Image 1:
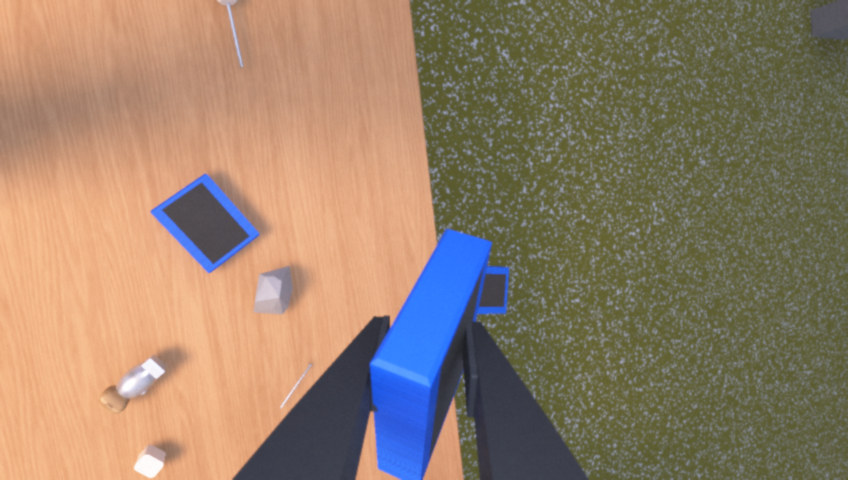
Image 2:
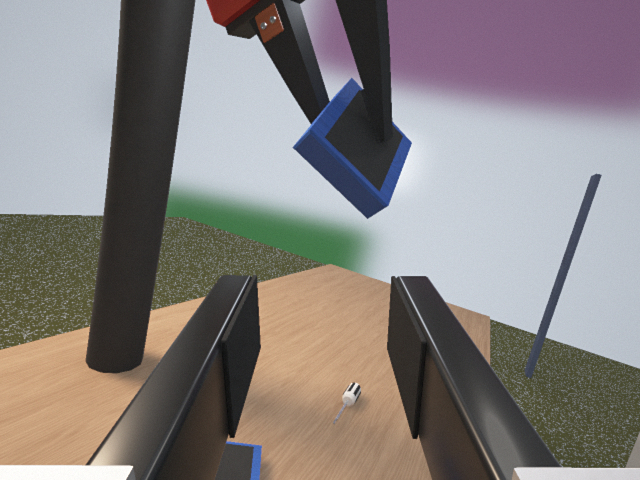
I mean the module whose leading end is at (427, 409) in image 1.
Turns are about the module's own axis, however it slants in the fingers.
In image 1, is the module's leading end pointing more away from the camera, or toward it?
Away
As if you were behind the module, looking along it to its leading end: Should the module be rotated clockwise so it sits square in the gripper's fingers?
No
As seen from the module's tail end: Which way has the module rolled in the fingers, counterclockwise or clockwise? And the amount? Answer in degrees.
19° clockwise
